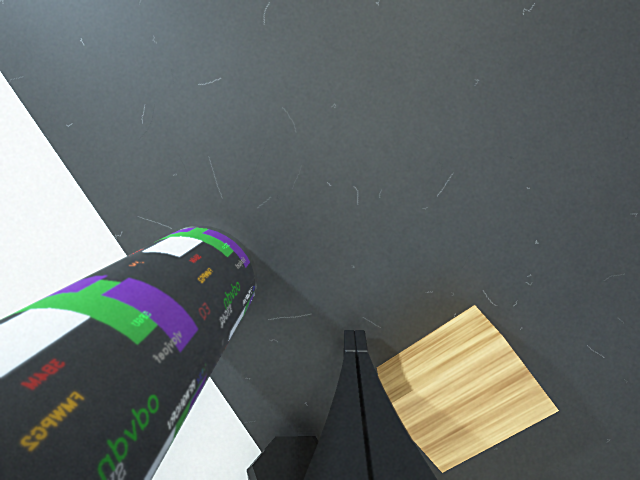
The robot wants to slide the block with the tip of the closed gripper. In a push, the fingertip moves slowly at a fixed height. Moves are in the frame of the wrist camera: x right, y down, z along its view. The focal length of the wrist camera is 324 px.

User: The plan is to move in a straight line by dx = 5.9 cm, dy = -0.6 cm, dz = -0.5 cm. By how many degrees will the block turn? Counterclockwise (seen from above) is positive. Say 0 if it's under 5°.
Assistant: -21

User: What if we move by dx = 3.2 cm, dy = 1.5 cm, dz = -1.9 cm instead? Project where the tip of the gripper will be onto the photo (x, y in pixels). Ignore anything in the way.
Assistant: (428, 394)
